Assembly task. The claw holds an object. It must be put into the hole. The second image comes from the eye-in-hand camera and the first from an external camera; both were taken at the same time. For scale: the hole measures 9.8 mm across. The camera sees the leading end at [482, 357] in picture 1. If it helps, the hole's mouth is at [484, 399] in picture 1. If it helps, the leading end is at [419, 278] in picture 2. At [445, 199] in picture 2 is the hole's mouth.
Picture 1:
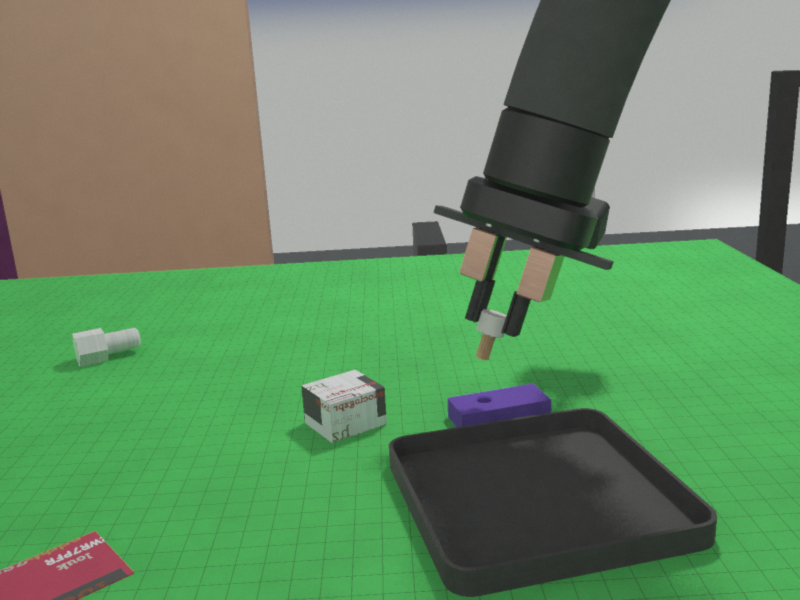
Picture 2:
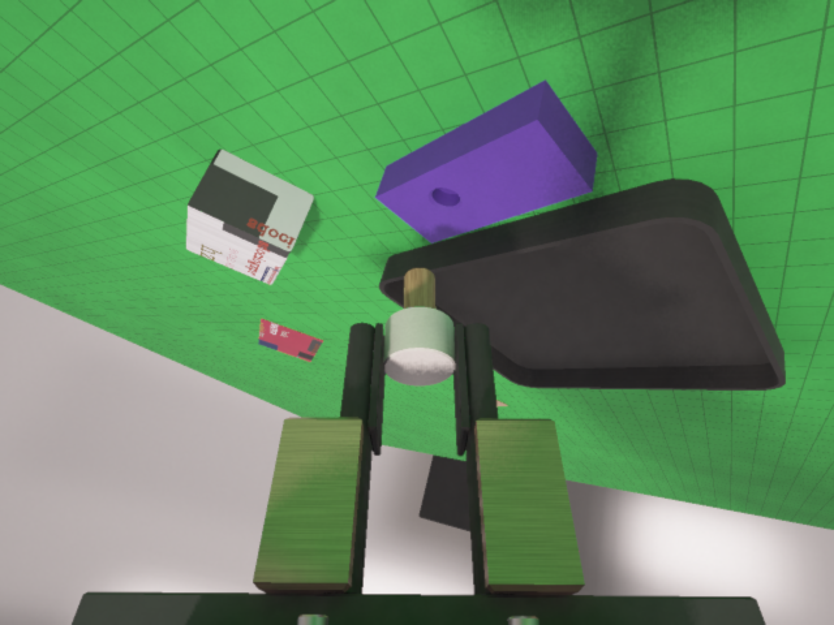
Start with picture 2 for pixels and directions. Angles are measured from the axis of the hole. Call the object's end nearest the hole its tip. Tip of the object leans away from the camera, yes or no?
Yes
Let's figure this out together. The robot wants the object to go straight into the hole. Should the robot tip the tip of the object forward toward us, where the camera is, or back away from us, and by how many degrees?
Forward toward us, 16 degrees.
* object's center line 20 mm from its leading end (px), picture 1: [490, 331]
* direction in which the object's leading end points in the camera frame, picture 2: [0.01, -0.79, 0.61]
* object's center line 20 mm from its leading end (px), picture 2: [419, 330]
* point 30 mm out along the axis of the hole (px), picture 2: [423, 274]
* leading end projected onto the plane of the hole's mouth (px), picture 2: [442, 199]
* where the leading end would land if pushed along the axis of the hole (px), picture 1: [483, 399]
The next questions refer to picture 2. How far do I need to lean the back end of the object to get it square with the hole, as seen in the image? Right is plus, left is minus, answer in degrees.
-12°
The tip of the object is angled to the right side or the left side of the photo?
It is angled to the left side.
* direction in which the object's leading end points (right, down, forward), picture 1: [-0.27, 0.94, 0.20]
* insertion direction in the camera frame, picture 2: [0.25, -0.89, 0.39]
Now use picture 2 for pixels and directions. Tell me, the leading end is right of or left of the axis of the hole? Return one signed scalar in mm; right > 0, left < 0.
-0.9
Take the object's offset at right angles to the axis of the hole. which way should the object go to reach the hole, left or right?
right
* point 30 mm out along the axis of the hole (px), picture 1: [483, 360]
